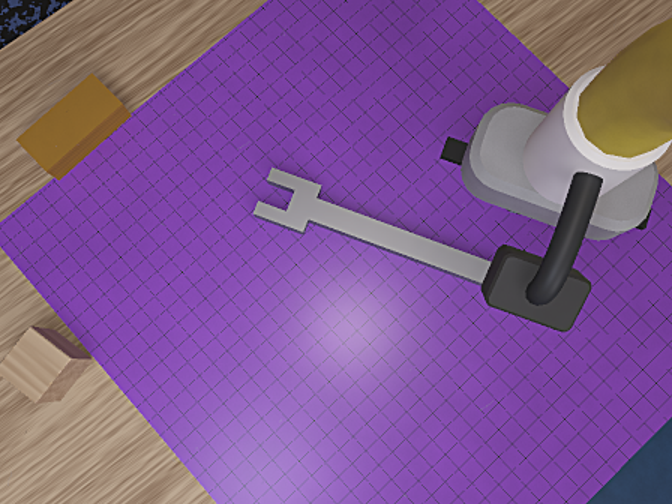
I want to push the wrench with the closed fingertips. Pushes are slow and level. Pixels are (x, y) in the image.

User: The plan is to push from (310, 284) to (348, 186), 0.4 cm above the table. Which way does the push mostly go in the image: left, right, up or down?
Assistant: up

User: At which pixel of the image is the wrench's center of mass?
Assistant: (381, 235)

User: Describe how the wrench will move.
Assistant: It slides, and turns clockwise by about 20° (seen from above).
